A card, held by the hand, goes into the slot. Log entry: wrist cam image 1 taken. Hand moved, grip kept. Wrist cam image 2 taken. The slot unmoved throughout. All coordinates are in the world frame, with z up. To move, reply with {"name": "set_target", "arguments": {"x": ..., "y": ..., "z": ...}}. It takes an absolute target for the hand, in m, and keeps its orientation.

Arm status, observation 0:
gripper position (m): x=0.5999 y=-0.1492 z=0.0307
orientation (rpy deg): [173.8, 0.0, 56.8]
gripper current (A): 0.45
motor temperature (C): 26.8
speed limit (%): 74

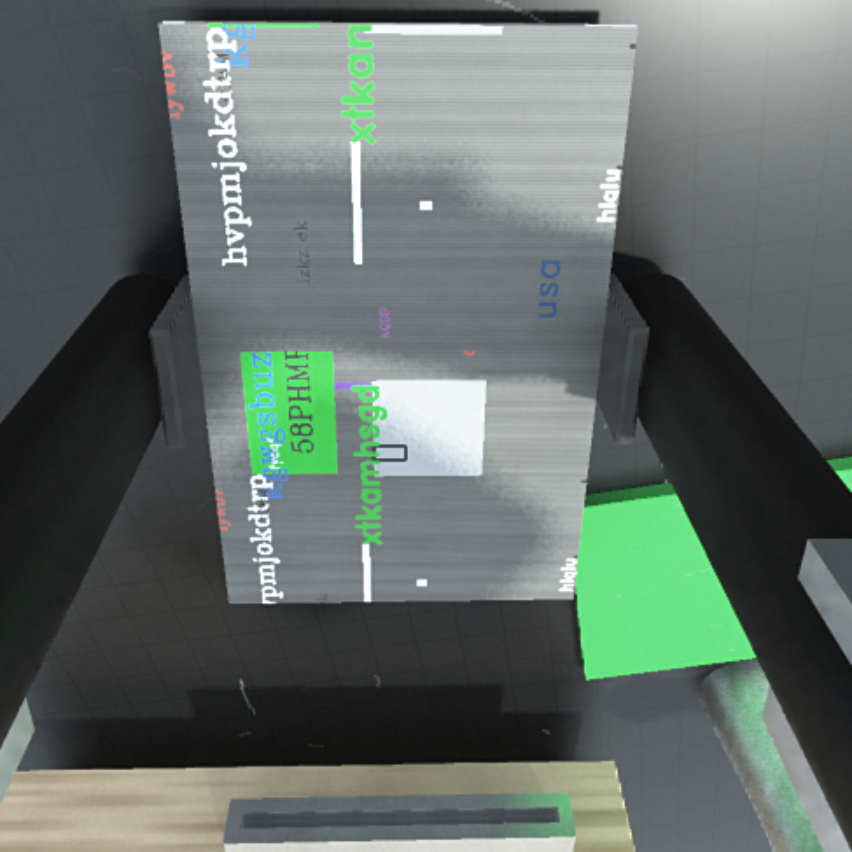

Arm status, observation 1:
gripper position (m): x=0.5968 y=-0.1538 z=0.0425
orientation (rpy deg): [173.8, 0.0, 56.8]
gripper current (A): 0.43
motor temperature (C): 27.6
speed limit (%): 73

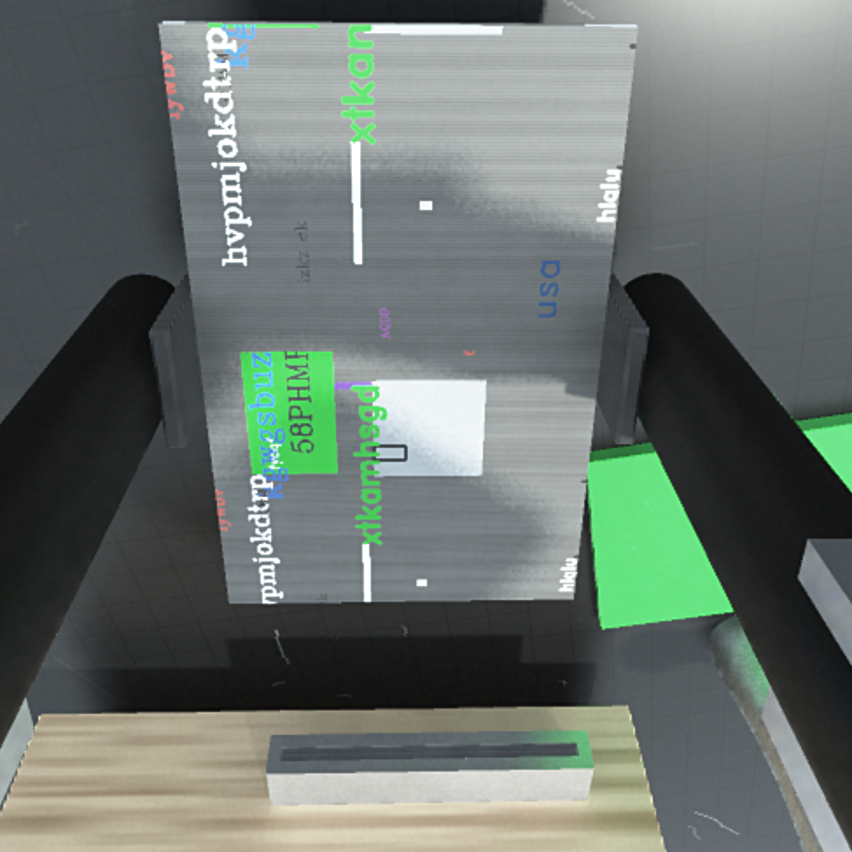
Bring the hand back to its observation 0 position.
{"name": "set_target", "arguments": {"x": 0.5999, "y": -0.1492, "z": 0.0307}}
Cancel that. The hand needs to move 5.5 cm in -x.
{"name": "set_target", "arguments": {"x": 0.5418, "y": -0.1538, "z": 0.0425}}
